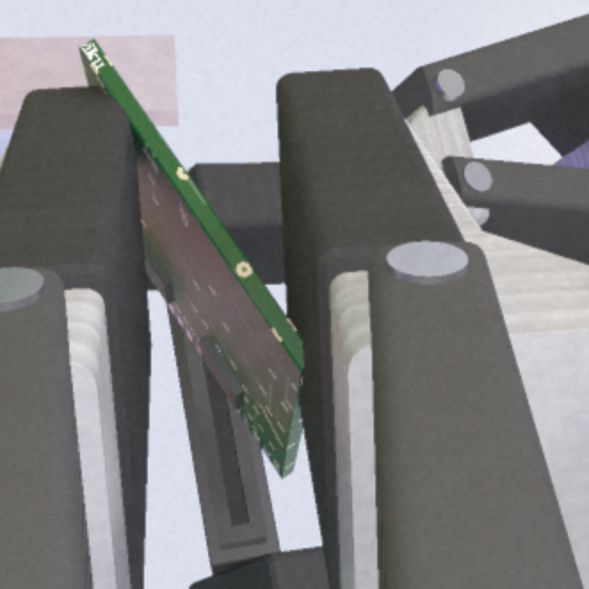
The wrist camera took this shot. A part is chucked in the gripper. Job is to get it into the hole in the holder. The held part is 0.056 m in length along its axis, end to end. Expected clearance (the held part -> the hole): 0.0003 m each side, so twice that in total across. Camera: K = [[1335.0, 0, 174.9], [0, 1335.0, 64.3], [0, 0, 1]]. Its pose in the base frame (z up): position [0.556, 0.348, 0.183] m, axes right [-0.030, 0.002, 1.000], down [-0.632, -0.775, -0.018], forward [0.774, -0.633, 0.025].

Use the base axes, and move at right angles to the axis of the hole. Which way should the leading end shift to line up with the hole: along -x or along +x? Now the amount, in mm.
1.8 mm -x
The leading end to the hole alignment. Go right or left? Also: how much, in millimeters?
0.7 mm right
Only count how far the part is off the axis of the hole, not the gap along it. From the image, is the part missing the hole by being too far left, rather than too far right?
Yes
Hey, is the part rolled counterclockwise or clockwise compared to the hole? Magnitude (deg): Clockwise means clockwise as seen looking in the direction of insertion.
23 degrees counterclockwise
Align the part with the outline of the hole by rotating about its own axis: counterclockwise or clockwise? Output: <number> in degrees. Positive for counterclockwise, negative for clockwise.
-23
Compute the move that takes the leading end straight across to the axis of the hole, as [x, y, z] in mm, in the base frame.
[-1.8, -0.8, 0.7]
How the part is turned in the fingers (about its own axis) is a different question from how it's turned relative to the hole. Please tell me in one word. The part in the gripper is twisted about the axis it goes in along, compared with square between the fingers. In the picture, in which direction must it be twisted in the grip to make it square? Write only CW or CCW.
CW
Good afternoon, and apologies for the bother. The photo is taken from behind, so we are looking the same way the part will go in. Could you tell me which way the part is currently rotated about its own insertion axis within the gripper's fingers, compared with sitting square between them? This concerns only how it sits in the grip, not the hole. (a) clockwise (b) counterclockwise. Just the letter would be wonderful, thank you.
b
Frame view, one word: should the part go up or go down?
down
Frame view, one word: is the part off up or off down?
up
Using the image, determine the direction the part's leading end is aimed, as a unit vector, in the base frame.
[0.43, -0.90, 0.06]
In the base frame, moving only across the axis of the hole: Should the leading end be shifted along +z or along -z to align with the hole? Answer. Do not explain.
+z
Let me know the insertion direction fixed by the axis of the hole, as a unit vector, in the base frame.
[0.43, -0.90, 0.06]
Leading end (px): (207, 354)
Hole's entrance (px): (214, 381)
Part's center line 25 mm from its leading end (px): (201, 297)
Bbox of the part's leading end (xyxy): [128, 238, 293, 479]
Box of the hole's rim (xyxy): [183, 248, 249, 526]
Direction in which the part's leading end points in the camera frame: [0.05, 0.43, 0.90]
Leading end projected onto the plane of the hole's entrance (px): (208, 364)
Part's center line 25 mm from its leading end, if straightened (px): (201, 297)
